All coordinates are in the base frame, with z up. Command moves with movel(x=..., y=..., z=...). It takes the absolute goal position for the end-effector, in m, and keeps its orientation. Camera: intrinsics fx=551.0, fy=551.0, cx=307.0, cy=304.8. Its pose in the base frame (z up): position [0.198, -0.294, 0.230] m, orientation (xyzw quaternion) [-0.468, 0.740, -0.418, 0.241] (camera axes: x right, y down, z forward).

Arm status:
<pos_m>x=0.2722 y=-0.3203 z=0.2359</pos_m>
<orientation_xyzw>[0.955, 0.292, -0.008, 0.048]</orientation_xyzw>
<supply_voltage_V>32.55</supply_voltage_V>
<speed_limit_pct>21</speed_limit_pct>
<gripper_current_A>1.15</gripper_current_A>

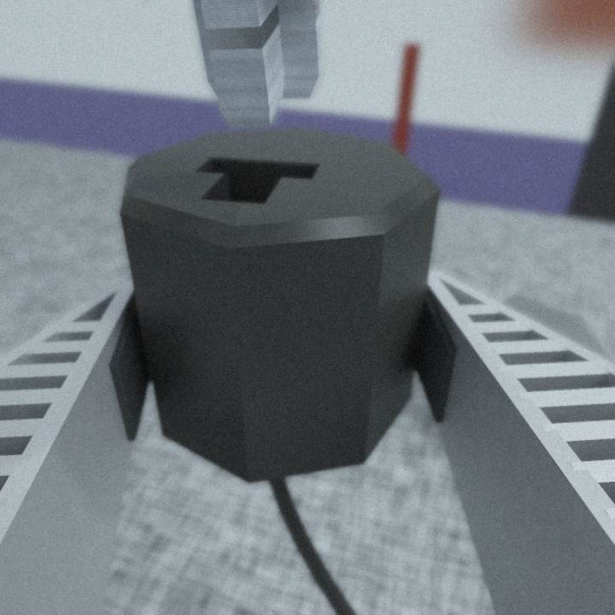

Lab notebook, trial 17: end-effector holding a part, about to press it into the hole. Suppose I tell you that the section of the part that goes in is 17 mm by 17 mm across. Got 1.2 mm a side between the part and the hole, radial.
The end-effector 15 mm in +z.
movel(x=0.2722, y=-0.3203, z=0.2509)
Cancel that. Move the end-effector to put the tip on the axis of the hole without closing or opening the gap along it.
movel(x=0.2766, y=-0.3198, z=0.2358)
